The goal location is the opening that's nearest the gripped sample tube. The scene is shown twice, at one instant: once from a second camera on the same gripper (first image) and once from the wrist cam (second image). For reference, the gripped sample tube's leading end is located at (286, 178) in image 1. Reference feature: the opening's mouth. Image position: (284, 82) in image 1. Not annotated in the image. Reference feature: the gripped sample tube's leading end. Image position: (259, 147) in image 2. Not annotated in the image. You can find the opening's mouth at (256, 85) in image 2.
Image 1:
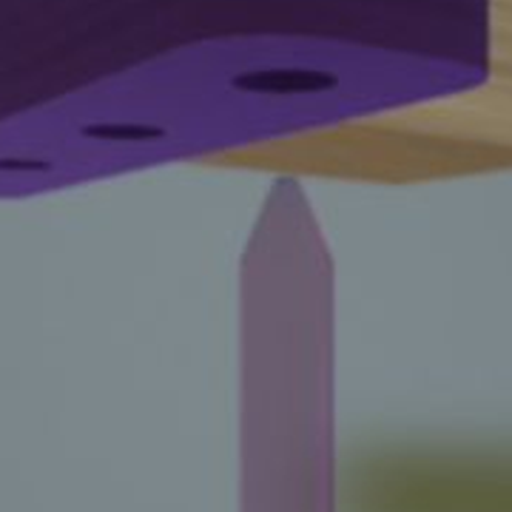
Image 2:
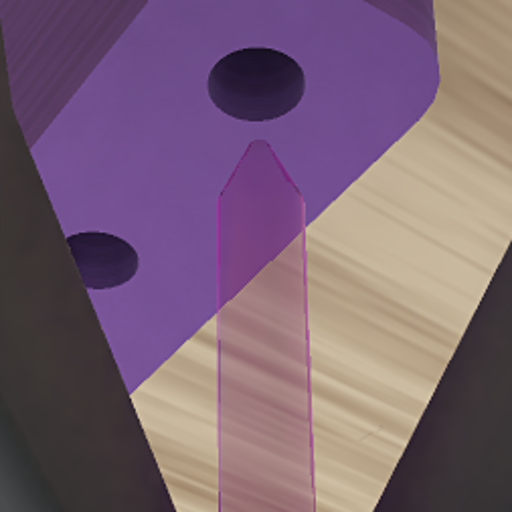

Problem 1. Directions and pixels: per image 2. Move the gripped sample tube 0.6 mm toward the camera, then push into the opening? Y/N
No. That move goes the wrong way. Move the gripped sample tube 0.6 mm away from the camera. Then push it straight in.
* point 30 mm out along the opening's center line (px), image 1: (284, 417)
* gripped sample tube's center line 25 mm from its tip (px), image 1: (286, 459)
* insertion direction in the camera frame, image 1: [0.00, -1.00, 0.00]
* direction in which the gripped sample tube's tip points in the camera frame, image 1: [0.00, -1.00, 0.00]
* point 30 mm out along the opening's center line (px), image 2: (261, 328)
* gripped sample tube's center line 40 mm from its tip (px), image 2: (267, 502)
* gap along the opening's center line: 8.7 mm
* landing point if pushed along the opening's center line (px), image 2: (257, 80)
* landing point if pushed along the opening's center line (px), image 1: (286, 80)
